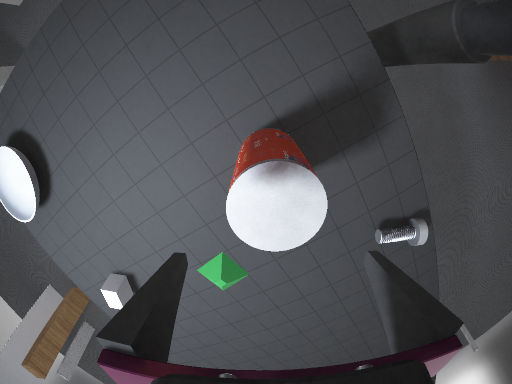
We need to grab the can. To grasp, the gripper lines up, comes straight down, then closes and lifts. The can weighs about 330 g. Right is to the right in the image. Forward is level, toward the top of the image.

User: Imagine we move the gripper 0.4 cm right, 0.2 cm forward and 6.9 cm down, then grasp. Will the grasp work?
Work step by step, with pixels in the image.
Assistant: Open fingertips: [215, 195] and [336, 195]
Their height above the table: 10.2 cm
Way in: clear.
The fingers overlap it by 2.0 cm from their tips.
Width at the pads: 6.5 cm
Once gripped, the pads press on it head-on.
Weight: about 330 g
Center of mass: [272, 177], 0.3 cm horizontally from the middle of where it's gripped
The pads can hold that.
Answer: Yes

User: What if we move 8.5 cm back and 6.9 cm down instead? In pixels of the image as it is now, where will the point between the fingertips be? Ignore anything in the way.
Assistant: [268, 282]

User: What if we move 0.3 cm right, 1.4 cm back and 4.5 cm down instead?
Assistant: [277, 232]
